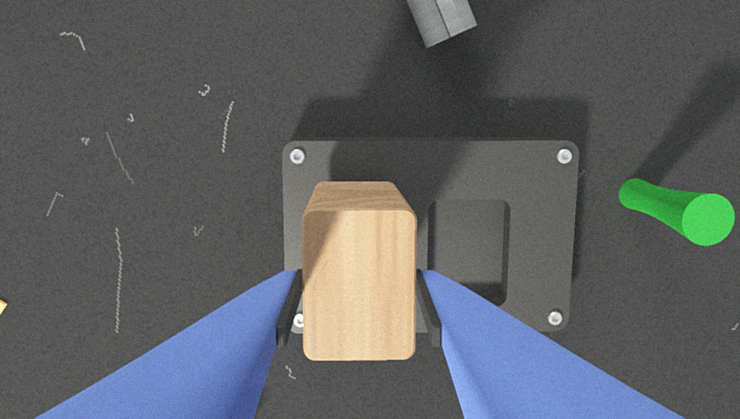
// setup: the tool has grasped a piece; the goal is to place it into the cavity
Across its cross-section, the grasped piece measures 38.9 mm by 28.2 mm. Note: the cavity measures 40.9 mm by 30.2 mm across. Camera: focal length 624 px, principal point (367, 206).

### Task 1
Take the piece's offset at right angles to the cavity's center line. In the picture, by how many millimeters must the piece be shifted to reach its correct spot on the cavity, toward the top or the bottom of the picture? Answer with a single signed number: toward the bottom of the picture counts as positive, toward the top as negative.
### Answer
+9.3 mm
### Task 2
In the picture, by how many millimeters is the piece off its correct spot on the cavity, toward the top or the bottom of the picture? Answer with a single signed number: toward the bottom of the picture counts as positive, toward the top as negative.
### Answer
-9.3 mm
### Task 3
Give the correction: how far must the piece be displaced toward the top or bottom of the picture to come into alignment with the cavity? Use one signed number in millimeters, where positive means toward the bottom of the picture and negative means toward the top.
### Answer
+9.3 mm
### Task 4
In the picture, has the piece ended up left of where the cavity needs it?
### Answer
Yes
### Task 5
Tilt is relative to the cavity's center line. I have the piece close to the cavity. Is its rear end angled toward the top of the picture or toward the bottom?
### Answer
Top
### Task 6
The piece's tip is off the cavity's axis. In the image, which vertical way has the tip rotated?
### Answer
Down
